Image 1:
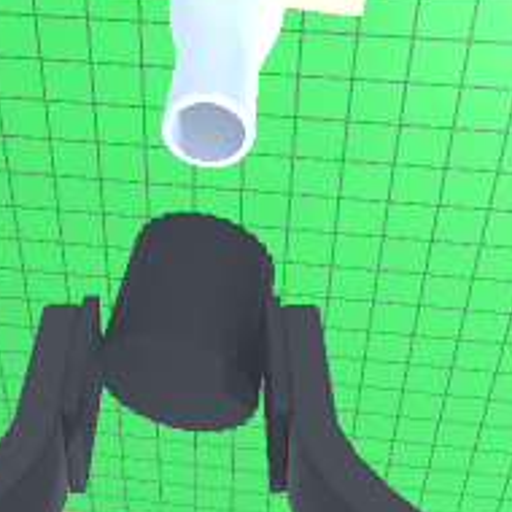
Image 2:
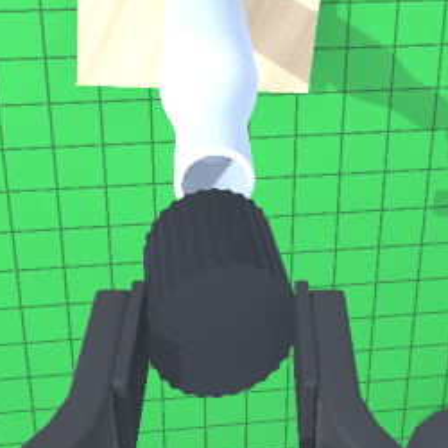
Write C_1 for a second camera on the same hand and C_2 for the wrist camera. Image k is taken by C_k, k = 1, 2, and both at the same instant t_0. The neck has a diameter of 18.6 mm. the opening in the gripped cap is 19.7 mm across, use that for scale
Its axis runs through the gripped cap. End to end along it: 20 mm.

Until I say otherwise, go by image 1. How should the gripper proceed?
Tilt the gripped cap's tail end 5° to the right and 5° nearer to the camera, pivoting on its leading end. Shift the gripped cap 3 mm to the left and 5 mm nearer to the camera. Then push it straight on.
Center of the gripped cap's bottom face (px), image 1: [204, 260]
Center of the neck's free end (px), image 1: [207, 132]
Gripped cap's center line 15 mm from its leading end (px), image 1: [183, 349]
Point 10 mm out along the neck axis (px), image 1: [201, 169]
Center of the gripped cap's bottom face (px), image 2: [208, 246]
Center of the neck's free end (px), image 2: [214, 183]
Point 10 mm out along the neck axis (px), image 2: [216, 214]
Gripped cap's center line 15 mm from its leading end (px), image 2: [220, 307]
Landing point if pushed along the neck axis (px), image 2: [205, 164]
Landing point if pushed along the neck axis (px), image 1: [217, 153]
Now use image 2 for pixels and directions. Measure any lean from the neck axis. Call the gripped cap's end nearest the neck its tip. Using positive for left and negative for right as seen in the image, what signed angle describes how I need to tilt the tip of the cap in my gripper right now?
-6°
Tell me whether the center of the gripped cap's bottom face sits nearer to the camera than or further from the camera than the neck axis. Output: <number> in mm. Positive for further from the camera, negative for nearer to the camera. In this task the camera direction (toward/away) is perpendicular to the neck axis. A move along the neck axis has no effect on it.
-5
